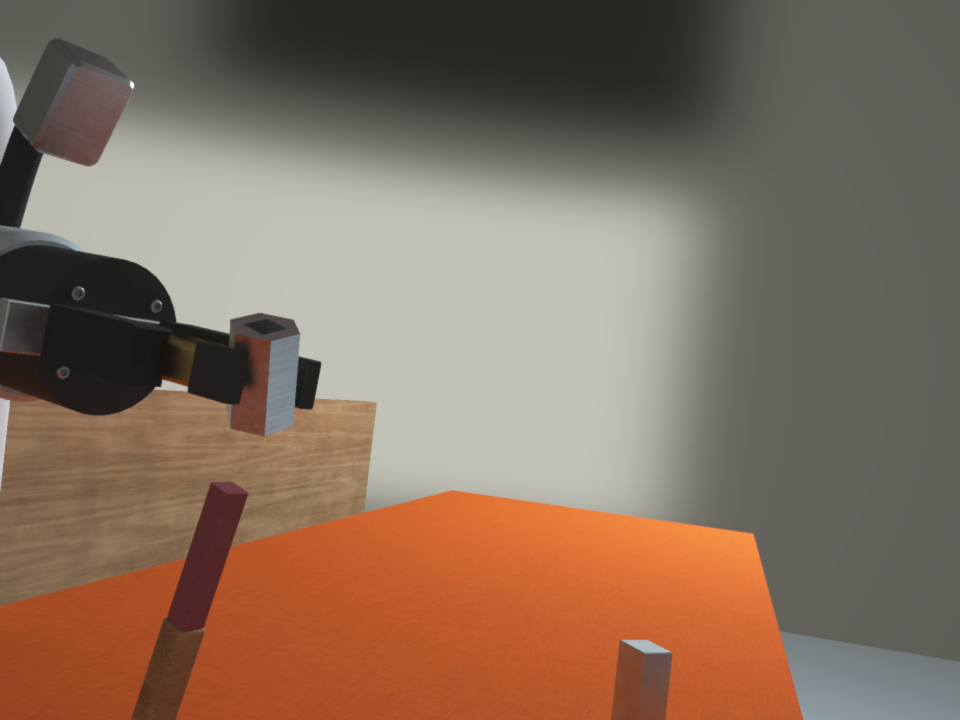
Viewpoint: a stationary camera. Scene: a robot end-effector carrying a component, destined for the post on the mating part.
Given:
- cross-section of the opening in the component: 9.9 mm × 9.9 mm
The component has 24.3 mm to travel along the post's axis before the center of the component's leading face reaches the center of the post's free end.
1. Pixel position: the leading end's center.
(259, 419)
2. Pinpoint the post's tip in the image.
(229, 487)
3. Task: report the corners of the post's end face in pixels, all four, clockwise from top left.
(210, 482), (232, 481), (249, 493), (227, 494)
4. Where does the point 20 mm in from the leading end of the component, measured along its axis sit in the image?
(262, 366)
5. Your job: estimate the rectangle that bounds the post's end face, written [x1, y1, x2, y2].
[210, 481, 249, 494]
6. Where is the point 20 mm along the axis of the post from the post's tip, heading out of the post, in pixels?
(248, 432)
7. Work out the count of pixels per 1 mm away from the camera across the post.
1.0
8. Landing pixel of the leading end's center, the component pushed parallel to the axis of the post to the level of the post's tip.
(237, 486)
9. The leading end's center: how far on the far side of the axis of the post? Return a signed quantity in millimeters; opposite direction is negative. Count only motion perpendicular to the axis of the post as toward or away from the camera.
+3.6
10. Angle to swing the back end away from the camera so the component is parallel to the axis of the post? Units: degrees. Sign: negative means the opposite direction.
+14.3
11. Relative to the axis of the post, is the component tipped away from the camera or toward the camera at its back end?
Toward
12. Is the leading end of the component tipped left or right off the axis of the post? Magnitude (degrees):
12.7 deg right
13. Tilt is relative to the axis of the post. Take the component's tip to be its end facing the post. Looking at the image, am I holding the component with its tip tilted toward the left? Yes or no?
No
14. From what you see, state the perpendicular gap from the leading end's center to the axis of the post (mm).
4.2
